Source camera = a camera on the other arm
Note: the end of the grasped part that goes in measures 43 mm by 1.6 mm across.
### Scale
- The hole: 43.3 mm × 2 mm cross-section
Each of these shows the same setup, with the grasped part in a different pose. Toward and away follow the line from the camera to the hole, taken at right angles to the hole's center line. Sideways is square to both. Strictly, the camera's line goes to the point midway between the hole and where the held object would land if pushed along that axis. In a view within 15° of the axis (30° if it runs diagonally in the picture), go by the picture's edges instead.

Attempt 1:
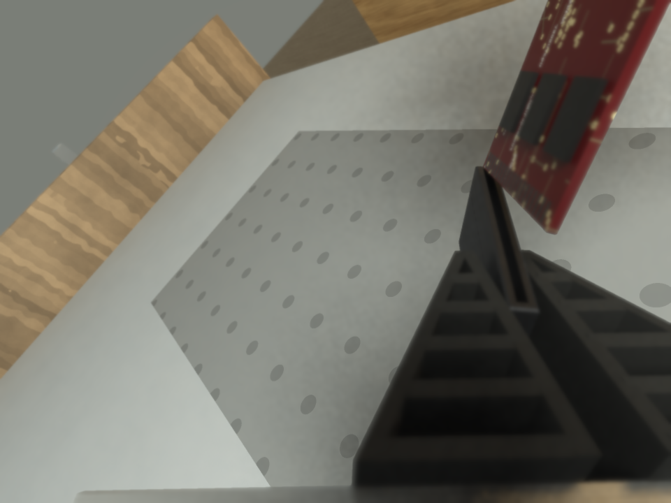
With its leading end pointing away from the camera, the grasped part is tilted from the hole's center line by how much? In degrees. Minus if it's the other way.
-20
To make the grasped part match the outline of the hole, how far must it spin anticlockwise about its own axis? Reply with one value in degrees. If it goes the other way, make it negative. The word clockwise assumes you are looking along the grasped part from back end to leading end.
0
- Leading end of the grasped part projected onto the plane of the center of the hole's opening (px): (502, 223)
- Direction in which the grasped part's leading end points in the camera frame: [-0.24, 0.88, 0.40]

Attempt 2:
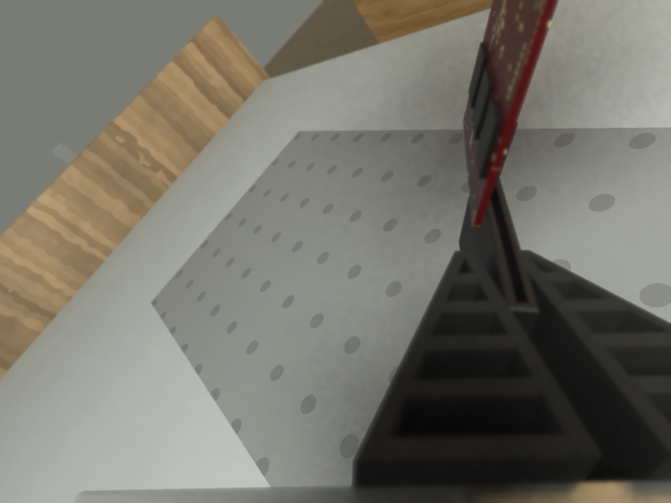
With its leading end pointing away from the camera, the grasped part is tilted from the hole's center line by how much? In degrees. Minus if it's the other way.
3
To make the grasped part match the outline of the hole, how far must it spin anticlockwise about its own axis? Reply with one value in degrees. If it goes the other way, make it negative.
2
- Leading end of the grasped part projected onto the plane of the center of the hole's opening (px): (468, 173)
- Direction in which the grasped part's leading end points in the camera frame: [-0.03, 0.71, 0.70]

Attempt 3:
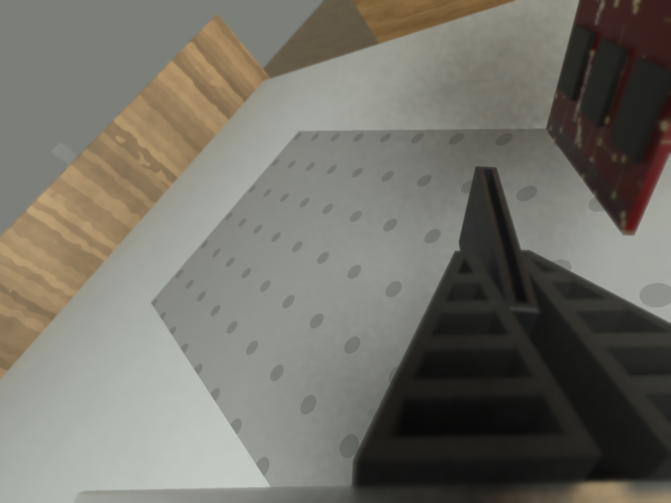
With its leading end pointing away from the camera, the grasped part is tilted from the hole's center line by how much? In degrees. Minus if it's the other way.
-5
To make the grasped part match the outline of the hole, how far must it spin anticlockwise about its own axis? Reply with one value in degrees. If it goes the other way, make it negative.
0
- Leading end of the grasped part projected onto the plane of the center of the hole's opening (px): (558, 226)
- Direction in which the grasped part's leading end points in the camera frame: [0.01, 0.82, 0.57]

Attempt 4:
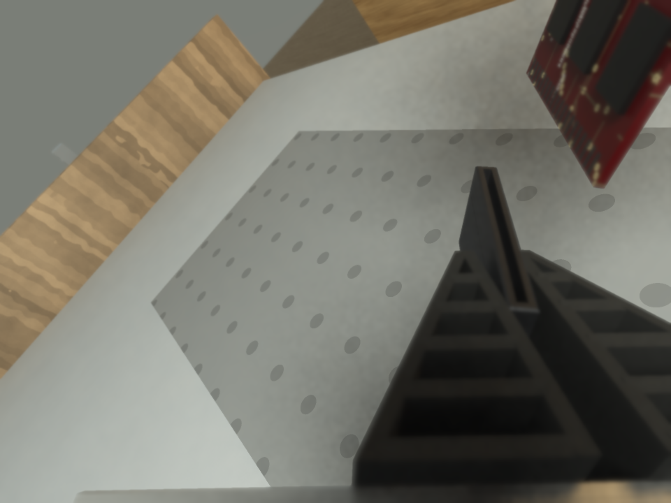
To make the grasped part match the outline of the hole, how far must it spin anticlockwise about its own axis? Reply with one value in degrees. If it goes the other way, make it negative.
-2
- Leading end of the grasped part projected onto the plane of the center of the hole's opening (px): (526, 211)
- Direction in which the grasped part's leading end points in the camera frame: [-0.12, 0.73, 0.68]
